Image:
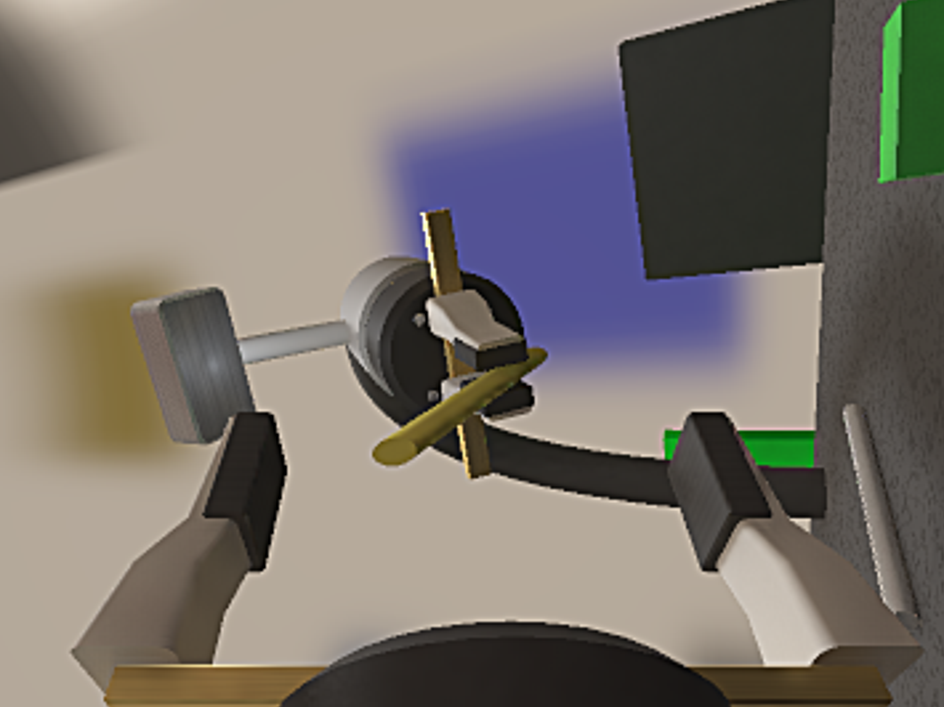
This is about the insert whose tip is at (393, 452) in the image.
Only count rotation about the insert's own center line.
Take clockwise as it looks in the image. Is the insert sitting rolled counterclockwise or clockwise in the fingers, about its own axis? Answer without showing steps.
Counterclockwise

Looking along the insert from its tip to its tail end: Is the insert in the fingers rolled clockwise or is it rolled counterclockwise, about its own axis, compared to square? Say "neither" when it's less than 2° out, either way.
Counterclockwise

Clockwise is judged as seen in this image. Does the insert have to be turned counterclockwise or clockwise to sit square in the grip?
Clockwise

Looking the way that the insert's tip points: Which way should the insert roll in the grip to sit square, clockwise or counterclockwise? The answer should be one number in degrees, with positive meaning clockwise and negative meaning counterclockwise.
-16

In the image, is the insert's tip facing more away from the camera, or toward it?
Toward
